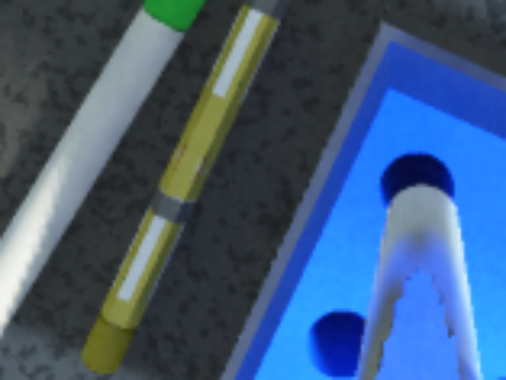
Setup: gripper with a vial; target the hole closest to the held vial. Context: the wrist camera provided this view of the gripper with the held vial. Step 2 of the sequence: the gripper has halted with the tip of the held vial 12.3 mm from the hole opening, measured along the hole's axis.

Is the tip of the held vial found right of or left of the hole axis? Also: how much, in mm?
right, 0.4 mm

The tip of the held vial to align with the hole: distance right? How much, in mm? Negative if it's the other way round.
-0.4

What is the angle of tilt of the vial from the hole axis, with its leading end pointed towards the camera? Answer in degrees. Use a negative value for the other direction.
-6

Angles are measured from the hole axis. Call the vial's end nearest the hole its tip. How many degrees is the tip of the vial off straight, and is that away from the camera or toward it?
6°, away from the camera

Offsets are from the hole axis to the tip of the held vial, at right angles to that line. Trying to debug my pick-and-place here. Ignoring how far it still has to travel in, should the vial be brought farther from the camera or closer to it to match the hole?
Closer

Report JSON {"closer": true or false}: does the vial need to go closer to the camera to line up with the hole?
{"closer": true}
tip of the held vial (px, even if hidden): (421, 220)
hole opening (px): (416, 188)
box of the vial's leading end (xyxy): [388, 188, 454, 253]
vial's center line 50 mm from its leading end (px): (420, 309)
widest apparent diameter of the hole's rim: 75 px
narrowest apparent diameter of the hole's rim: 72 px
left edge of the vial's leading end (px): (388, 223)
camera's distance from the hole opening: 19.0 cm
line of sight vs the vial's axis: 12°
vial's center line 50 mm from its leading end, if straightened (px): (432, 350)
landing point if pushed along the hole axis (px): (419, 199)
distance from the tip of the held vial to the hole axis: 2.0 mm
